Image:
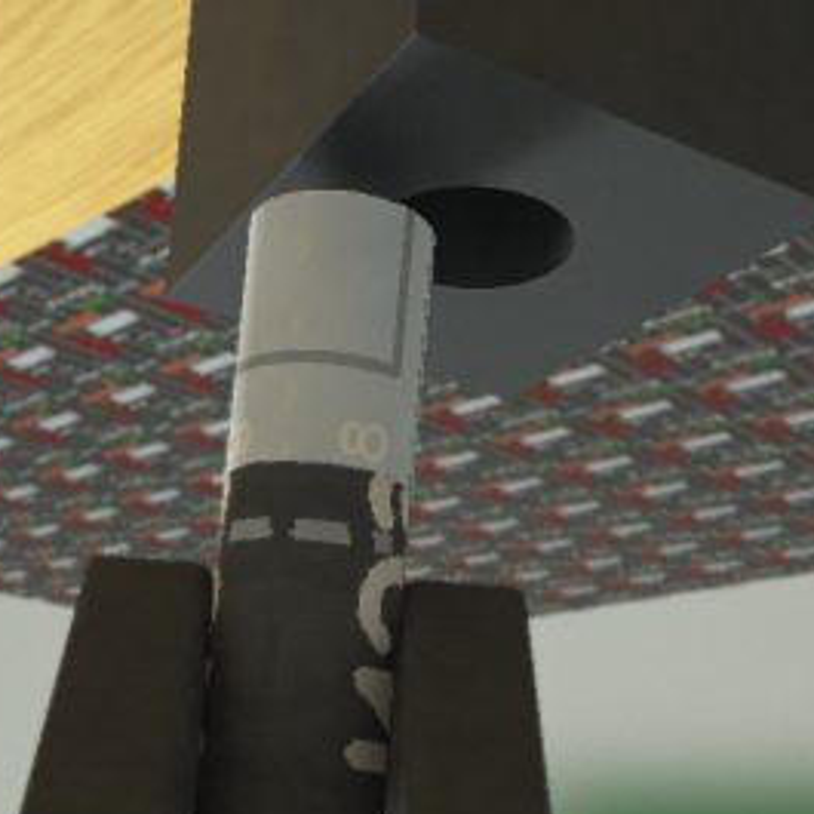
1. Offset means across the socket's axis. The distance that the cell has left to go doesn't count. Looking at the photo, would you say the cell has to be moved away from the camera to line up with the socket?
Yes

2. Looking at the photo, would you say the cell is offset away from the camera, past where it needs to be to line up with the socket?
No

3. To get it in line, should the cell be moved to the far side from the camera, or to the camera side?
To the far side from the camera, 7.5 mm.

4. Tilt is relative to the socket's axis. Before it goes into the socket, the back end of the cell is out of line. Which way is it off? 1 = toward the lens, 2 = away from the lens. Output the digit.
2

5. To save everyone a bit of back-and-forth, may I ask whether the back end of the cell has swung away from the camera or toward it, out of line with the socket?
Away

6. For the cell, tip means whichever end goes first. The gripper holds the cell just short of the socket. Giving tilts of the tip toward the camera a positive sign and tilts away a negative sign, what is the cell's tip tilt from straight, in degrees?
+5.8°

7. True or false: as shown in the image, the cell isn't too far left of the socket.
False
